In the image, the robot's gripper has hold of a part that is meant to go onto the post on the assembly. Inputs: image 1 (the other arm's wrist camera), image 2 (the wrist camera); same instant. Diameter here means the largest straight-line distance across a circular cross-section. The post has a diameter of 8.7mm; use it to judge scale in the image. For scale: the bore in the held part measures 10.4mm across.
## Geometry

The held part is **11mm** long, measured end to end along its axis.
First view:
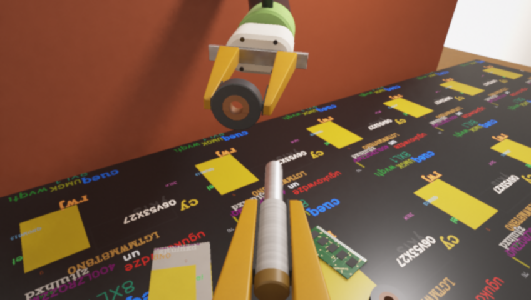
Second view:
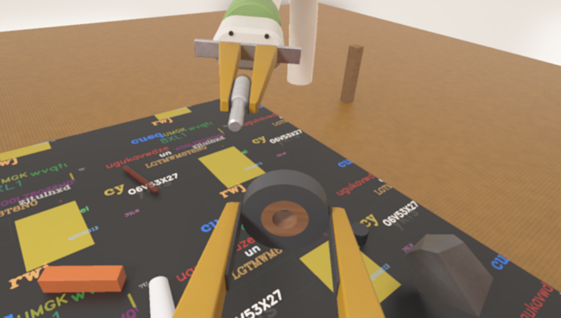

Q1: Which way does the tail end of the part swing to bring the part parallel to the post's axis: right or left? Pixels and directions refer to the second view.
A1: right
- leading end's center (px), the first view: [235, 108]
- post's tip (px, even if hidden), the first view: [273, 166]
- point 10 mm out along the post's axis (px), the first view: [274, 156]
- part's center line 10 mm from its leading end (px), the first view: [238, 102]
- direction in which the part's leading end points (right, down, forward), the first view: [-0.11, 0.53, -0.84]
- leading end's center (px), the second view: [285, 202]
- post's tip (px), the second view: [235, 126]
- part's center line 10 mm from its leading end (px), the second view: [284, 218]
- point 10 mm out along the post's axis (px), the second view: [233, 134]
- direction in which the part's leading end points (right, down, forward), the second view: [0.05, -0.55, 0.84]
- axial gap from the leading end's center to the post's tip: 68.9 mm
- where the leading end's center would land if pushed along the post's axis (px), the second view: [281, 126]
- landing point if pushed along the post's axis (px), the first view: [221, 162]
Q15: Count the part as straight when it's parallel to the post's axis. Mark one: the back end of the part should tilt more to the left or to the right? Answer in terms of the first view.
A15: left
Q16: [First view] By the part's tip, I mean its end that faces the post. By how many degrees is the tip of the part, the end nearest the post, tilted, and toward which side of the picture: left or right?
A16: 4° to the left
